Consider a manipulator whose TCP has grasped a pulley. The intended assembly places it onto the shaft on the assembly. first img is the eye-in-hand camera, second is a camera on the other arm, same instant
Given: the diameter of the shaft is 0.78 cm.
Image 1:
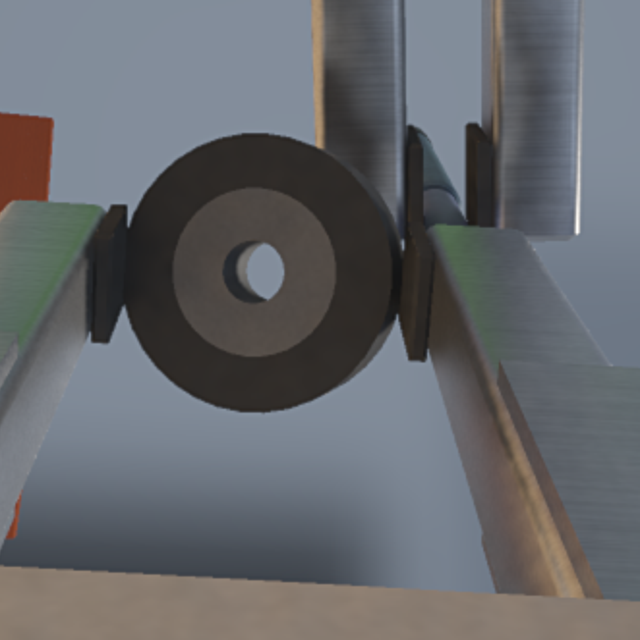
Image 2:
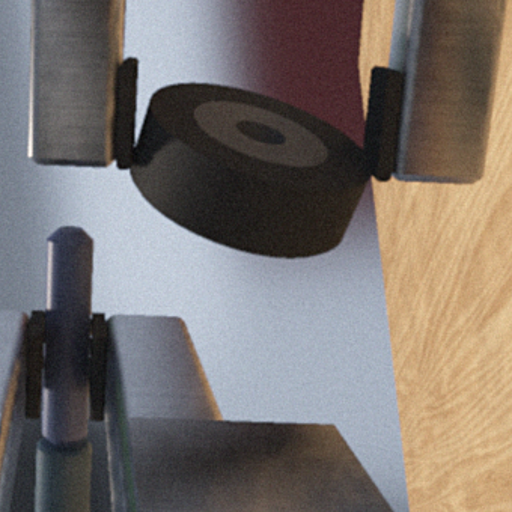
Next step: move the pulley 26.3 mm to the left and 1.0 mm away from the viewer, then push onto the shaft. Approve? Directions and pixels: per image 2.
No. Tilt the pulley's back end 14° to the left and 15° away from the viewer, pivoting on its leading end. Then make that move, and guide it straight on.

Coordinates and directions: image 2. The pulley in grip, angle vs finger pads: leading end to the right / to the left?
left

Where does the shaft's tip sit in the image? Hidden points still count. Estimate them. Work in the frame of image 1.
[462, 273]

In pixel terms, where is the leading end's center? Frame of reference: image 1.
[275, 270]

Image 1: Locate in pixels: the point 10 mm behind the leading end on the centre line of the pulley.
[257, 271]

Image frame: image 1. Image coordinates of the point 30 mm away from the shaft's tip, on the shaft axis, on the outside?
[494, 345]

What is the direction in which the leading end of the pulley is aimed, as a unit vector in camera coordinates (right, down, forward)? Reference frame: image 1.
[0.23, 0.07, 0.97]

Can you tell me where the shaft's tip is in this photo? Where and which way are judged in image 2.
[70, 228]

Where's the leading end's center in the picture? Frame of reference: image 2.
[235, 200]

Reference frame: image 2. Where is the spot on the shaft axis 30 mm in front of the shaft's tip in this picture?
[76, 40]

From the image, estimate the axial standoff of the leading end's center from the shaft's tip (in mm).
6.1

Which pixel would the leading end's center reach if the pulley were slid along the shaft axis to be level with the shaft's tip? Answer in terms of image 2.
[232, 237]

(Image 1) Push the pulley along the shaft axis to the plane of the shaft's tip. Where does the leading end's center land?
[275, 258]
